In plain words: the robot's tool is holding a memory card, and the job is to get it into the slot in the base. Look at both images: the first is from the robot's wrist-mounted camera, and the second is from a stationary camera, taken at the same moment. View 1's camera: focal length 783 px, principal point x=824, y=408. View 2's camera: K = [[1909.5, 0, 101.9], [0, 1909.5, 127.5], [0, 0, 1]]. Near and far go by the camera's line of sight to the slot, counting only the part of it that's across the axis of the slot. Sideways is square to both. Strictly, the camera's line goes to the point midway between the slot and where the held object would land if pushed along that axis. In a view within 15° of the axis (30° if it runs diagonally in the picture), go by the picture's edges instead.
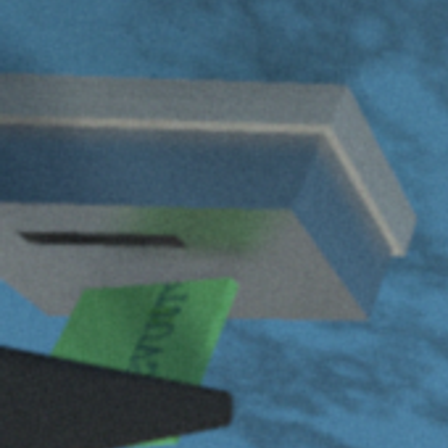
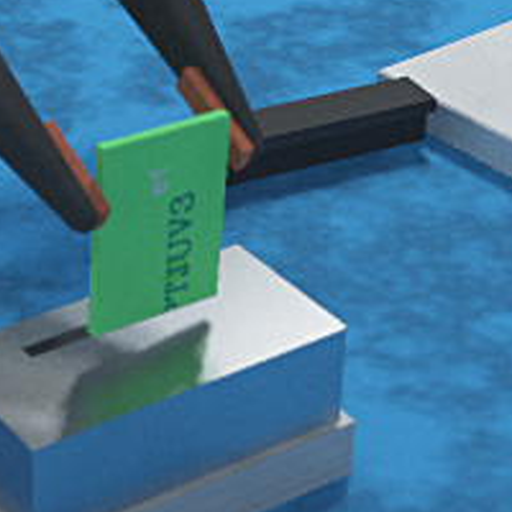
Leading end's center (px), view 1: x=162, y=286
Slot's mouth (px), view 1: x=102, y=239
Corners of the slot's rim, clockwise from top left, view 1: x=14, y=231, x=176, y=234, x=188, y=247, x=29, y=244
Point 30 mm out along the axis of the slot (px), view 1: x=13, y=392
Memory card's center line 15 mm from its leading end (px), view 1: x=130, y=357
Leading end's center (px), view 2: x=153, y=314
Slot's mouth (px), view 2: x=94, y=328
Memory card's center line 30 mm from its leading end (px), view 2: x=163, y=140
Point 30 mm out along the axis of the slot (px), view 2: x=92, y=163
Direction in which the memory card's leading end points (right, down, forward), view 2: [-0.04, 0.91, 0.42]
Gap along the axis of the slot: 4.2 mm
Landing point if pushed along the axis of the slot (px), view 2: x=153, y=336
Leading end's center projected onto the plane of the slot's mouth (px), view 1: x=172, y=268
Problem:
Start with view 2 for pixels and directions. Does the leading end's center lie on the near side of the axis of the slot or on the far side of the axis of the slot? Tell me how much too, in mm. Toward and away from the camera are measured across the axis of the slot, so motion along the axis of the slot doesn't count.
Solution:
Near side, 2.2 mm
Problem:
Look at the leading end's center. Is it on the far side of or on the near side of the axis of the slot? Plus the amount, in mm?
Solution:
Near side, 2.2 mm
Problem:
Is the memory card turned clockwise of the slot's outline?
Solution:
No.
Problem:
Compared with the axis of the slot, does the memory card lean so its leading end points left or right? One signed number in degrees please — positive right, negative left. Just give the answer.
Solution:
-2
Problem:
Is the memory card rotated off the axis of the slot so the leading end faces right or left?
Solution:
Left
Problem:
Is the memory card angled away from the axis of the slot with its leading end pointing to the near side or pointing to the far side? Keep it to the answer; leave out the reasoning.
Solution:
Near side
